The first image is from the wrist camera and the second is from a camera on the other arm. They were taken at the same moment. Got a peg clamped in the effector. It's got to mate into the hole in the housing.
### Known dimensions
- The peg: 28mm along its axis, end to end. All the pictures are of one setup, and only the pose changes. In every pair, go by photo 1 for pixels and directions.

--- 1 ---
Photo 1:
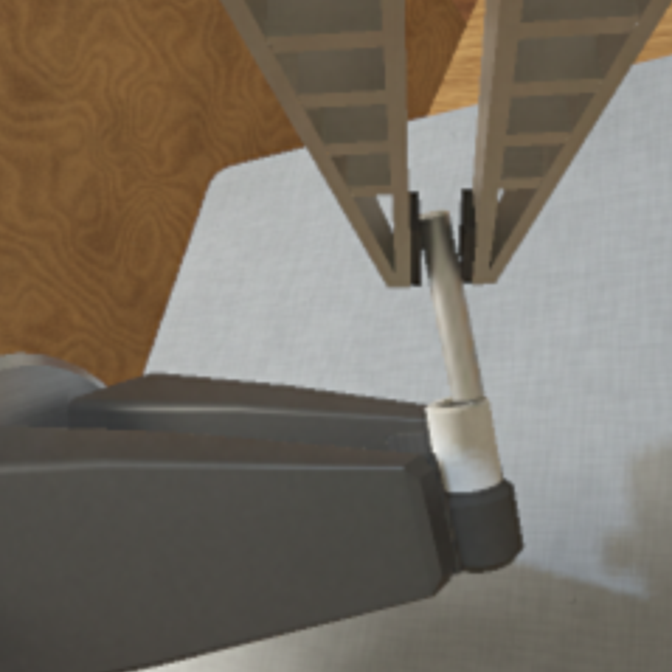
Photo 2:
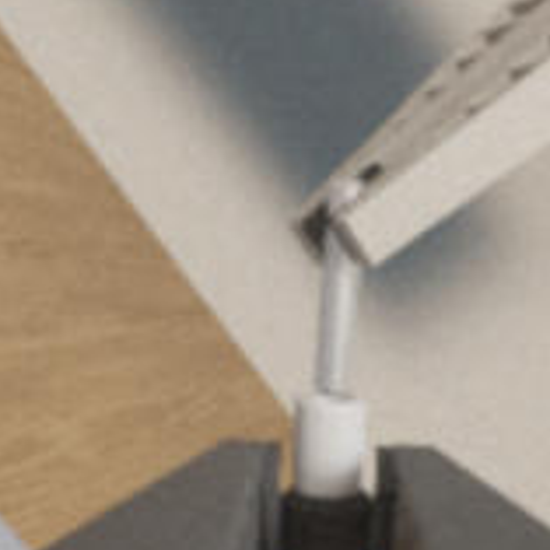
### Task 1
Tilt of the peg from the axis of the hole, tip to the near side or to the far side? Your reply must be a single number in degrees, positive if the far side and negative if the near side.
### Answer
2

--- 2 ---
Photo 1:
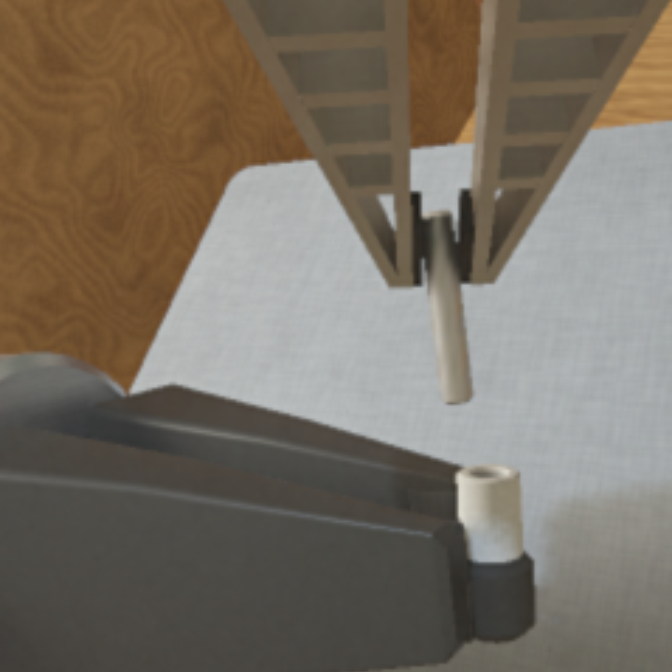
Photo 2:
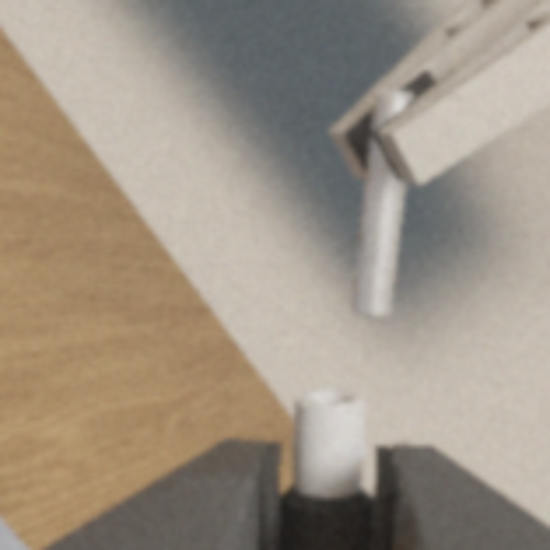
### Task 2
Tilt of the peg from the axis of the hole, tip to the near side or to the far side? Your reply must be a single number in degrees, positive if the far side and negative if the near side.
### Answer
3
